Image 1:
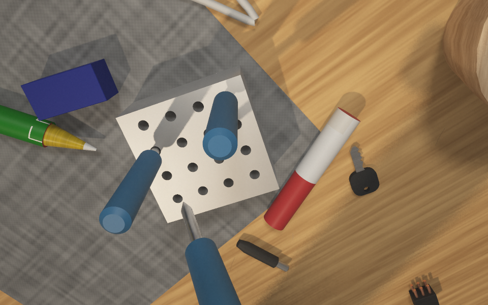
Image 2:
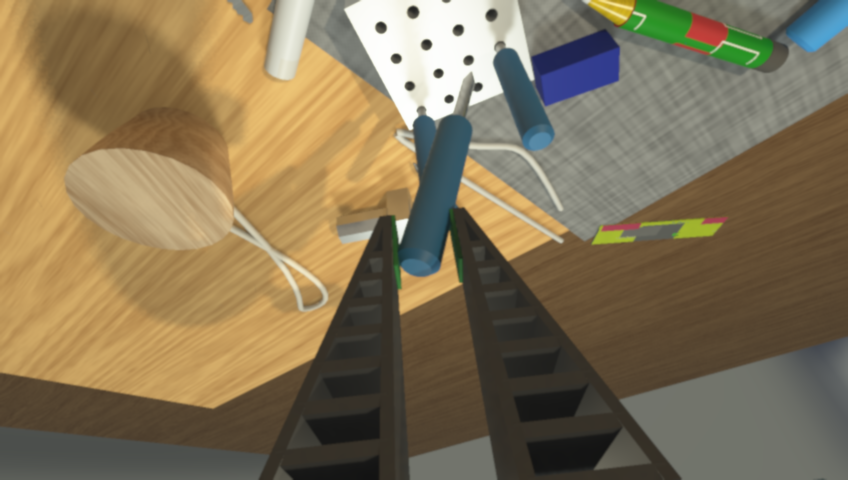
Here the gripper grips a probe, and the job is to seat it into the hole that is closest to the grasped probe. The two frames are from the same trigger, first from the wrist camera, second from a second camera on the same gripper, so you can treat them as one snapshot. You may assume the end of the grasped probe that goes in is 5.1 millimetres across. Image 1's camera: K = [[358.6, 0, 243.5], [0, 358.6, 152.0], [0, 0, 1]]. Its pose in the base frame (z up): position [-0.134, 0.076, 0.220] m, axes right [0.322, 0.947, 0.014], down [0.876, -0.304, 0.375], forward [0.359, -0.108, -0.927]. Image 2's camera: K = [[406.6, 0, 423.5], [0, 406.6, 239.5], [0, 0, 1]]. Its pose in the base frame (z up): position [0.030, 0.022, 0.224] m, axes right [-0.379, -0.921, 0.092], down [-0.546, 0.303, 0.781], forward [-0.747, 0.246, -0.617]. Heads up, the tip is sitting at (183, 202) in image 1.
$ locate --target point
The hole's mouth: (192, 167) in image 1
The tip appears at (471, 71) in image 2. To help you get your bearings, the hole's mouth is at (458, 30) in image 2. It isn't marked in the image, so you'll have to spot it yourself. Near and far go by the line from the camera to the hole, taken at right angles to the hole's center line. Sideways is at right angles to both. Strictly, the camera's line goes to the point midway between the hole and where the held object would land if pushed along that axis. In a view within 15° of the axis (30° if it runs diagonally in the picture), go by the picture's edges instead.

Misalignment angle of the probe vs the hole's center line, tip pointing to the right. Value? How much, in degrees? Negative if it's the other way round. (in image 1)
-17.1
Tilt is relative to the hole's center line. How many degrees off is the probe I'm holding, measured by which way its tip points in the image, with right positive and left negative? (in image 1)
-17.1°
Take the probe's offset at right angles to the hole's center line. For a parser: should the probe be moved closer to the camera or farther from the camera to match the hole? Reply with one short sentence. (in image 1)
It should be moved closer to the camera.
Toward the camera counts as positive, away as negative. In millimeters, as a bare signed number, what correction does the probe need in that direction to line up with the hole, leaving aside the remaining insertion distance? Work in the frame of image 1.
1
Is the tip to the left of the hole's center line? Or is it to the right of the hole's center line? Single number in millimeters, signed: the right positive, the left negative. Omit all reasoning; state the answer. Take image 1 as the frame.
0
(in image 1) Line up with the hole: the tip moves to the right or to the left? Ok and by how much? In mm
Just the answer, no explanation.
0 mm
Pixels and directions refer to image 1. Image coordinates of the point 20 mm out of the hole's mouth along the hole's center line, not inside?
(188, 183)
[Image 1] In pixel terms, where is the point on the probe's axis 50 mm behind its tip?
(208, 272)
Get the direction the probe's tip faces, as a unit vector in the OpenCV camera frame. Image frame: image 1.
[-0.32, -0.36, 0.88]
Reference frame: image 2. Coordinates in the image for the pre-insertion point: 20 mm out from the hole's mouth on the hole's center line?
(465, 51)
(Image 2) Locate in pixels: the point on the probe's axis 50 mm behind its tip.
(449, 151)
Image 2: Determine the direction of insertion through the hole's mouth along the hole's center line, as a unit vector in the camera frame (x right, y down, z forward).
[-0.09, -0.78, 0.62]
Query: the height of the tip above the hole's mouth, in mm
38 mm
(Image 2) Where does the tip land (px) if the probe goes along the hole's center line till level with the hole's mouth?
(458, 28)
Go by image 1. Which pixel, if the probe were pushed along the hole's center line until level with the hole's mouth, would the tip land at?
(193, 168)
